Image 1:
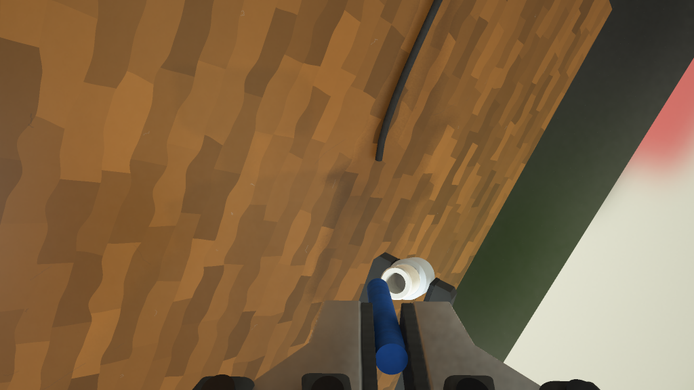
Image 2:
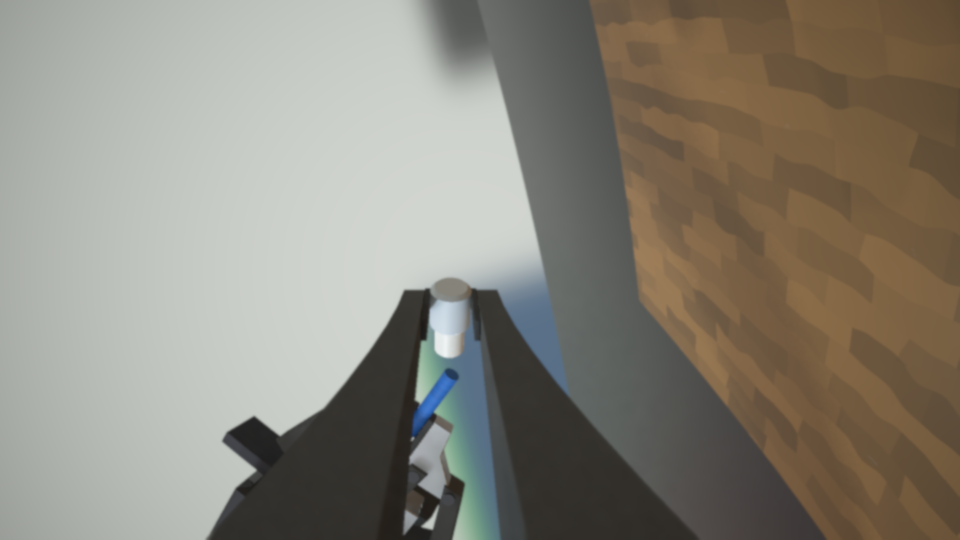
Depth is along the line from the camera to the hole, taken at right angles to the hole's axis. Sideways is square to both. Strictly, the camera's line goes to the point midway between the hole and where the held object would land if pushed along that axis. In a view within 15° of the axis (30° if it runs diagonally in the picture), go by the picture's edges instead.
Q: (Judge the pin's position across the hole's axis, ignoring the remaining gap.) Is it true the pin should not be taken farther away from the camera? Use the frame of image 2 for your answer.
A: No

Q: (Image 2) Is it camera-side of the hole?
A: Yes.

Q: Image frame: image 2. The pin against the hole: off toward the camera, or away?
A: toward the camera

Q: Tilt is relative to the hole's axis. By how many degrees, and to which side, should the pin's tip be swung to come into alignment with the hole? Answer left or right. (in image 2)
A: 27 degrees, left

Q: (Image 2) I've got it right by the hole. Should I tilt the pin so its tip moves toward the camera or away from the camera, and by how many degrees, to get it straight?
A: Tip toward the camera, 3°

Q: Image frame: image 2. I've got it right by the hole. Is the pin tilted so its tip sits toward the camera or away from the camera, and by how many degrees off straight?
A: Tip away from the camera, 3°

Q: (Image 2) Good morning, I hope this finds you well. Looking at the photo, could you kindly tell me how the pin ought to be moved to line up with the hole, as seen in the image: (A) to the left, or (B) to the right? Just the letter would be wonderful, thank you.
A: A

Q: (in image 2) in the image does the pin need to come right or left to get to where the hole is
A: left

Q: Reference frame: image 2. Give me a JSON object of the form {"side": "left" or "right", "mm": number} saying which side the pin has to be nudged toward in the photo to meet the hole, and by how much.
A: {"side": "left", "mm": 1.1}
